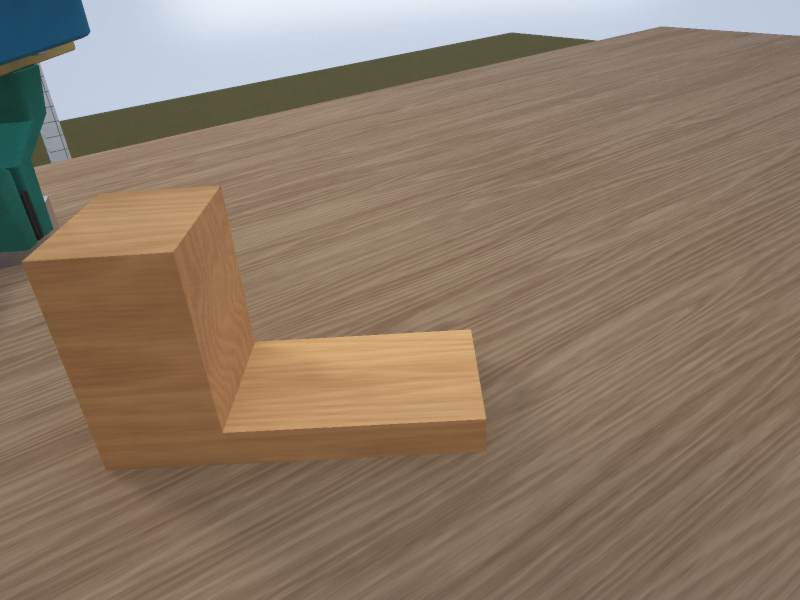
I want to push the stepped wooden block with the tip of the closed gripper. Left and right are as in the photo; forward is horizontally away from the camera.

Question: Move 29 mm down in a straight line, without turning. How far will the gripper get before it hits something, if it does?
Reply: All the way
